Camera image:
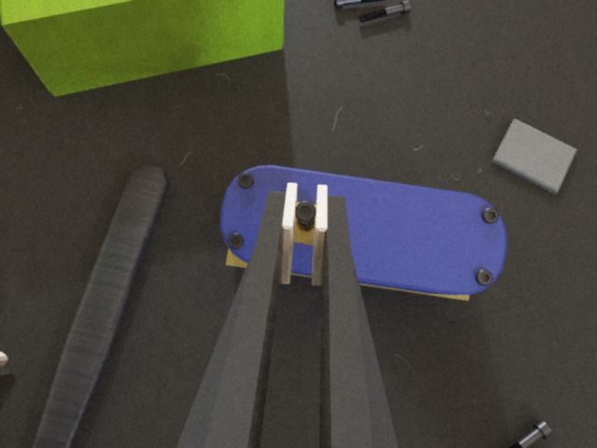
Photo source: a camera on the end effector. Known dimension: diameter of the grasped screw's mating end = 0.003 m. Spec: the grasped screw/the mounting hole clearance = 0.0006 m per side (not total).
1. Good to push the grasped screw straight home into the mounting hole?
Yes. It's lined up and straight, so slide it straight in.
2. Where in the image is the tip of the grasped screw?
(305, 222)
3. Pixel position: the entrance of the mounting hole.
(306, 222)
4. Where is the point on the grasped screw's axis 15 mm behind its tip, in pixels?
(305, 214)
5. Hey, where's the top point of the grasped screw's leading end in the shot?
(305, 216)
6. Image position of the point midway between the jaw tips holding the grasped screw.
(305, 210)
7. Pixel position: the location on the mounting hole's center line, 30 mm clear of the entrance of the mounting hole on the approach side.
(307, 204)
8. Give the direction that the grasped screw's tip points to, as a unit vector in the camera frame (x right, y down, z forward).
[0.01, 0.13, 0.99]
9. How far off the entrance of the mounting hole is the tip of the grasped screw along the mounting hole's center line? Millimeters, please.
Can't tell exactly when looking along the axis: roughly 0 to 8 mm. A side view would settle it.
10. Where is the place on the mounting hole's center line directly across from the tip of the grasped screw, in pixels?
(306, 222)
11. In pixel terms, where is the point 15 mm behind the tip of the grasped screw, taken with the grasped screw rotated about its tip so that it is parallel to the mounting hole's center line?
(306, 214)
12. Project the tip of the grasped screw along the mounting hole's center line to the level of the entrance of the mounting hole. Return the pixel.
(305, 222)
